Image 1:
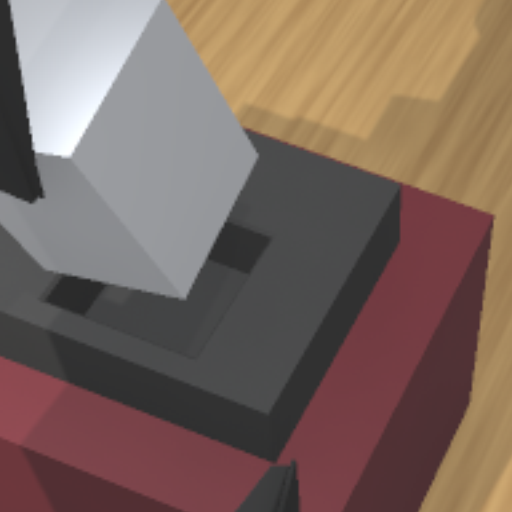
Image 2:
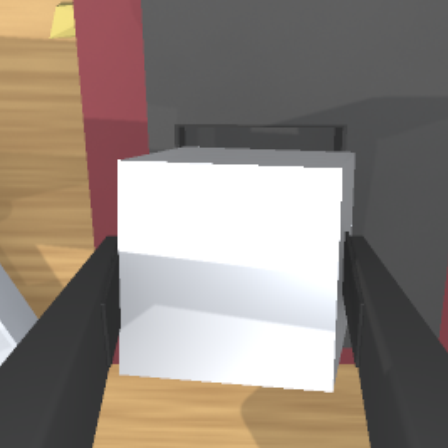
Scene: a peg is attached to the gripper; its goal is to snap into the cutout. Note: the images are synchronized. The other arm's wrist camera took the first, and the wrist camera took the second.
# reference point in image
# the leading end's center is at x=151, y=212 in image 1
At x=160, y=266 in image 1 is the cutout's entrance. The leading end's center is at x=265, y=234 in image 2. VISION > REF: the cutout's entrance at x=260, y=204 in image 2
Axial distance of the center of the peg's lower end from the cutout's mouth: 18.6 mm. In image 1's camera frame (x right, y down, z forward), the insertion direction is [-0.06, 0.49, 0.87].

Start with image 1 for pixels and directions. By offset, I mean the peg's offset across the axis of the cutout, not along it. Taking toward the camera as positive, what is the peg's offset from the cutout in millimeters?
-0.8 mm
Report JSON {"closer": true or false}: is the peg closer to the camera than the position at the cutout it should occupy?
{"closer": false}
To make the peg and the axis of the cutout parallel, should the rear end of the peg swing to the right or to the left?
Right
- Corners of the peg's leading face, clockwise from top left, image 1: x=121, y=134, x=258, y=155, x=184, y=299, x=44, y=269
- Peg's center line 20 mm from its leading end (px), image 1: x=109, y=158
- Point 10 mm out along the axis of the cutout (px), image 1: x=153, y=239
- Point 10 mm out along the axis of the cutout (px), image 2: x=260, y=219
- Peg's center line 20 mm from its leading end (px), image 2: x=252, y=249
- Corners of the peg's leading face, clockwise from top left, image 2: x=184, y=146, x=355, y=152, x=347, y=322, x=182, y=311
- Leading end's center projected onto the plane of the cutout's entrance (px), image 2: x=264, y=205
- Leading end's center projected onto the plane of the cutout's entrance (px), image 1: x=163, y=262
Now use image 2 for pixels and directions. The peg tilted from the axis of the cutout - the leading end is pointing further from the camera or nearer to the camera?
Further
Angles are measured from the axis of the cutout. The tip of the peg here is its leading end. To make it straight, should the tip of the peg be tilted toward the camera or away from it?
The tip should be tilted 16° toward the camera.
